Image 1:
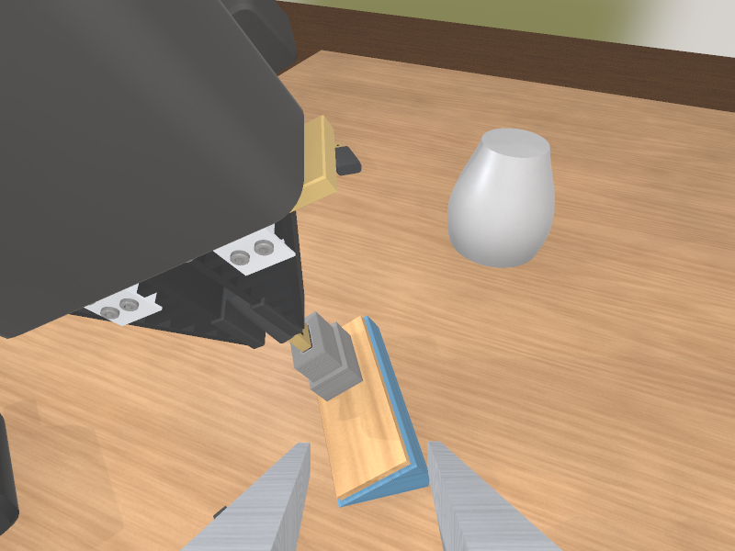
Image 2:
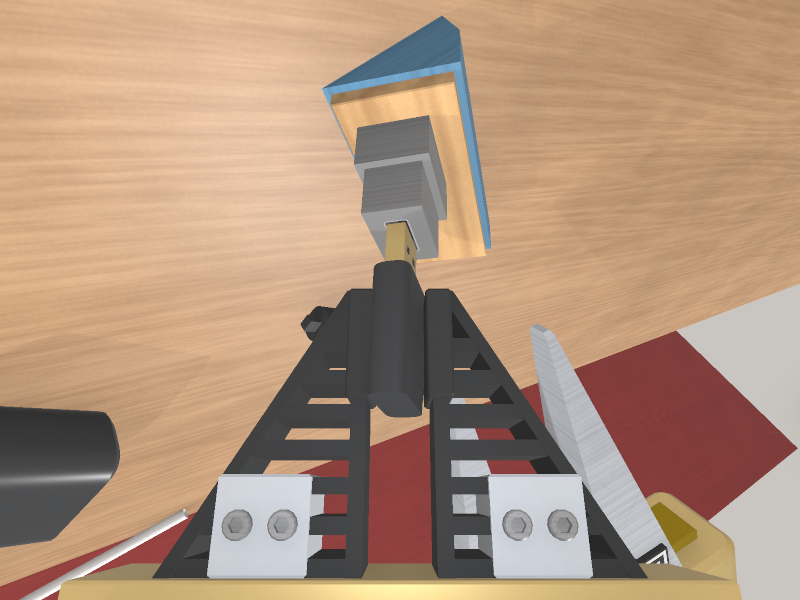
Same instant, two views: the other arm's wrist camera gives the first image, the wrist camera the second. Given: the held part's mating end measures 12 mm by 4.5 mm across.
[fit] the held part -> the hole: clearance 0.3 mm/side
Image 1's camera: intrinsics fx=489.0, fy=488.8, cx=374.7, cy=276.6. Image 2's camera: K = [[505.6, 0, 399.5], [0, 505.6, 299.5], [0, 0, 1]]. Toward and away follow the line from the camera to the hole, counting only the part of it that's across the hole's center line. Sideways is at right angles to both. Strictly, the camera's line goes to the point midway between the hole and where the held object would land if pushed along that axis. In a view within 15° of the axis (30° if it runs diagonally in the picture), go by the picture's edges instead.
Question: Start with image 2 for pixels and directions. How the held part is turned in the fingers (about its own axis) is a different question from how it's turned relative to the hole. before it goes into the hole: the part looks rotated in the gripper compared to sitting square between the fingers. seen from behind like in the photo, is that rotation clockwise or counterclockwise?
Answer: counterclockwise
